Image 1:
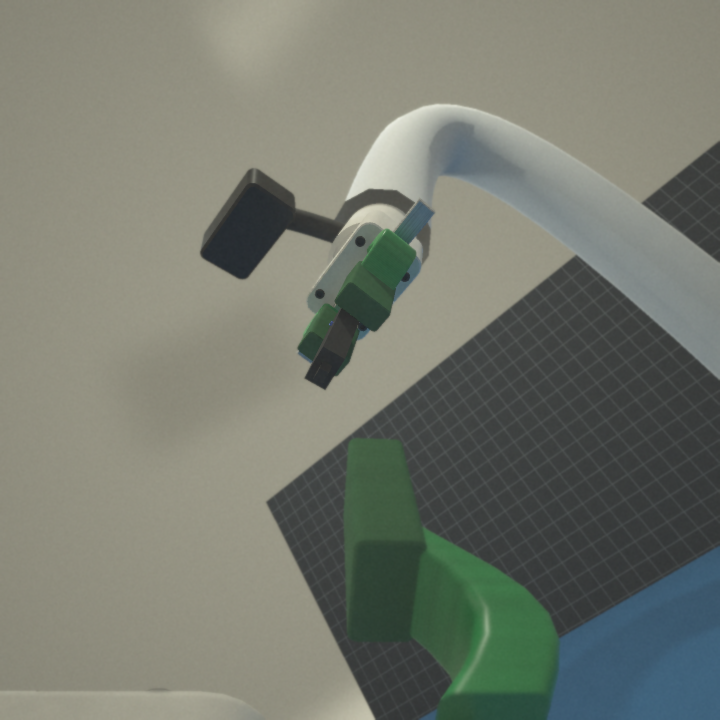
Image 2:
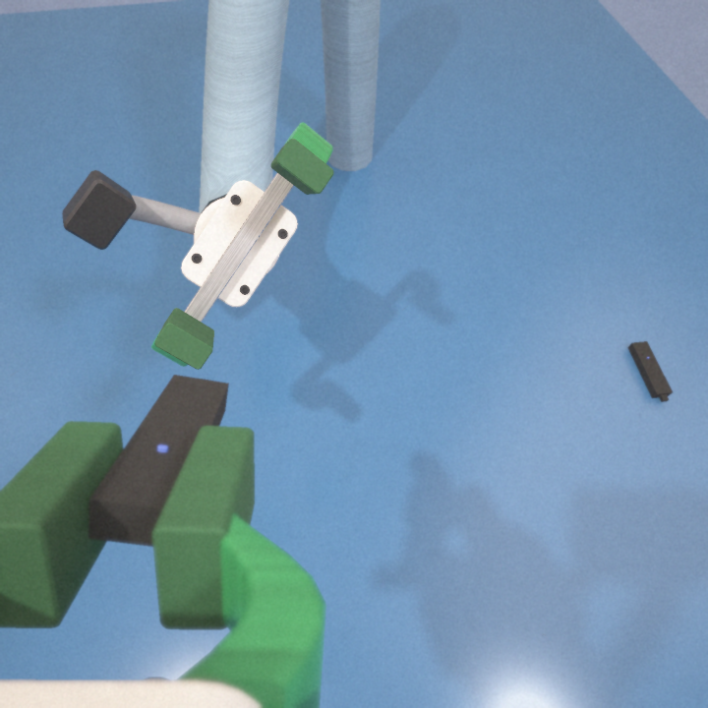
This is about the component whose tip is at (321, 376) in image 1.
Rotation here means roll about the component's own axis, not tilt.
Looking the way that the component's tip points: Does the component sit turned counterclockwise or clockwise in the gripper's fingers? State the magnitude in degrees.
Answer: Clockwise, 7.7°

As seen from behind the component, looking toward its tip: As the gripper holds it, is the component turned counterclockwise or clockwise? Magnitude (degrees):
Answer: Clockwise, 7.7°

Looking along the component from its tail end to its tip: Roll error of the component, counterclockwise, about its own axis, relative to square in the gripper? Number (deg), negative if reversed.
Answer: -7.7
